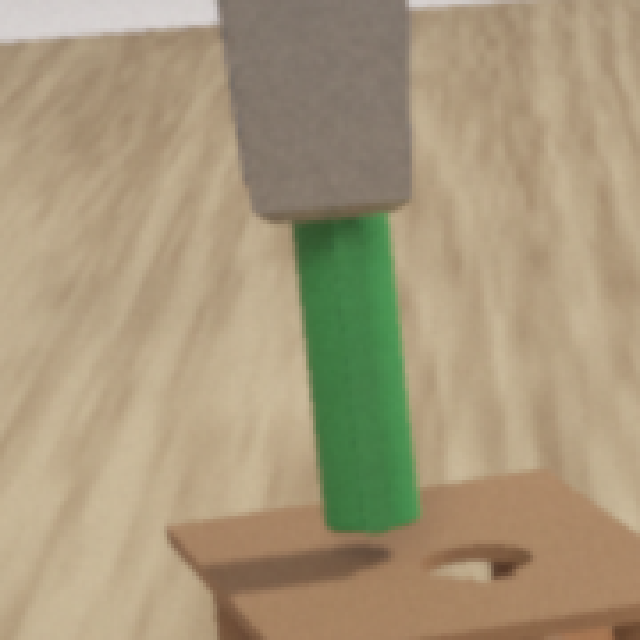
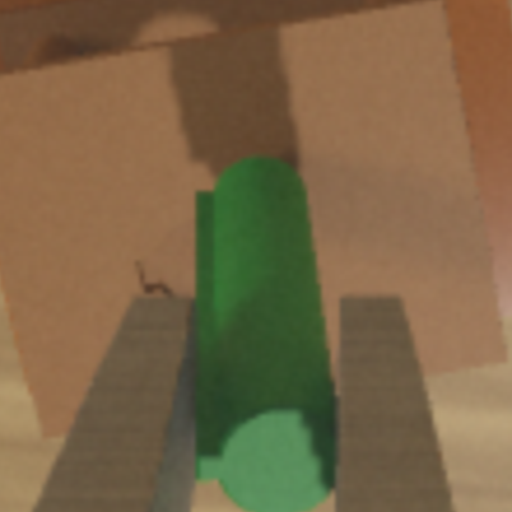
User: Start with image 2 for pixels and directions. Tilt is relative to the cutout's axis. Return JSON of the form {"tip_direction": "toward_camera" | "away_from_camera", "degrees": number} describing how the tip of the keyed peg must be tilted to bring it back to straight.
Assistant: {"tip_direction": "toward_camera", "degrees": 2}
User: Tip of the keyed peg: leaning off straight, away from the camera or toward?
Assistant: Away
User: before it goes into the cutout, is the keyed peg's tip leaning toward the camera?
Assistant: no
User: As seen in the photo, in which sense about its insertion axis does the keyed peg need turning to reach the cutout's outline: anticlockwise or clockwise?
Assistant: anticlockwise
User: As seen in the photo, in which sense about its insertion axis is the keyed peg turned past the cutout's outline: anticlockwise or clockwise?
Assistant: clockwise
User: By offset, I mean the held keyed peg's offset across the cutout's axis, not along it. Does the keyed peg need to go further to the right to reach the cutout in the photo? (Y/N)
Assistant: N
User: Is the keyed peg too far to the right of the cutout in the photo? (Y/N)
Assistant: Y
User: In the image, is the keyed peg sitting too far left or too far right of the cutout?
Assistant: Right
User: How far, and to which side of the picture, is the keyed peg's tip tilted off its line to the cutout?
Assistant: 5° to the left
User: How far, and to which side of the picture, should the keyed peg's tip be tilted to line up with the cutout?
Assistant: 5° to the right
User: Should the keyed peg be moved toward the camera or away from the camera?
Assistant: away from the camera
